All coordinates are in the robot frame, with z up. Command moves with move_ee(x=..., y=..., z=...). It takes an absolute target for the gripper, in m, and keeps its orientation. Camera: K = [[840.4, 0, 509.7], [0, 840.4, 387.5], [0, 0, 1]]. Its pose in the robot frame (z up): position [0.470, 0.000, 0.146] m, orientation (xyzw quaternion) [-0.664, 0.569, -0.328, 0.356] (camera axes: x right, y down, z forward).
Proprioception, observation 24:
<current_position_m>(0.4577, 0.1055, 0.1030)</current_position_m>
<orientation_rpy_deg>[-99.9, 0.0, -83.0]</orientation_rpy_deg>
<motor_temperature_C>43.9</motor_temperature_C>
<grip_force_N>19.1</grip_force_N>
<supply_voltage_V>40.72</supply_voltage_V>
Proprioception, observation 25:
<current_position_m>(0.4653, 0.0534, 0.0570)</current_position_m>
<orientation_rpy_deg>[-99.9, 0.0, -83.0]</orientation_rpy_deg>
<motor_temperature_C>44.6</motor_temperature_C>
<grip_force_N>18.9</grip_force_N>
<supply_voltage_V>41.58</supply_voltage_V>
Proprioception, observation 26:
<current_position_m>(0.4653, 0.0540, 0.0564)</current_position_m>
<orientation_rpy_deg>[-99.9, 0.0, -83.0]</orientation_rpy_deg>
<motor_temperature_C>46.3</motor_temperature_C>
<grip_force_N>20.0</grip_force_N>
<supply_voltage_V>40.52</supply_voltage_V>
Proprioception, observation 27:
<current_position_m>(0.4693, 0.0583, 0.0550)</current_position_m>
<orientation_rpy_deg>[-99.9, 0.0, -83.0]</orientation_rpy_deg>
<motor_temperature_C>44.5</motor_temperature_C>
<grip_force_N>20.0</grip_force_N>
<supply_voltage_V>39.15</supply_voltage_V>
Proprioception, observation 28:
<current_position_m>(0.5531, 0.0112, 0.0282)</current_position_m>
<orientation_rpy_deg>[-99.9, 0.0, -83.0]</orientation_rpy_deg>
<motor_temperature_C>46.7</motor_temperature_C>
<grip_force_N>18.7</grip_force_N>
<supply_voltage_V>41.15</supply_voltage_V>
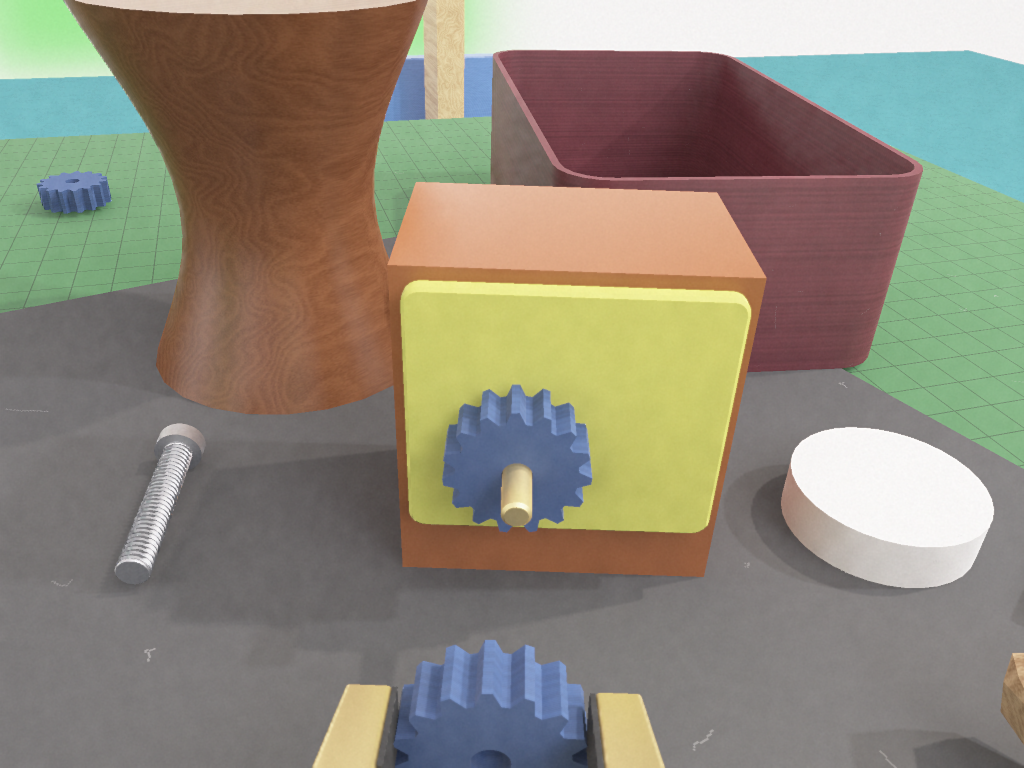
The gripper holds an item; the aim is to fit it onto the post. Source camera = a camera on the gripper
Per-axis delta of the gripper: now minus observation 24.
(0.0954, -0.0943, -0.0748)
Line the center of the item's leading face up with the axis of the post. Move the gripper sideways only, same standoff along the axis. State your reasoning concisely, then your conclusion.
Now at (0.5531, 0.0112, 0.0282)
Move by (0.0004, -0.0031, 0.0128)
x: 0.5531 + 0.0004 = 0.5535
y: 0.0112 - 0.0031 = 0.0081
z: 0.0282 + 0.0128 = 0.0410
So: move_ee(x=0.5535, y=0.0081, z=0.0410)
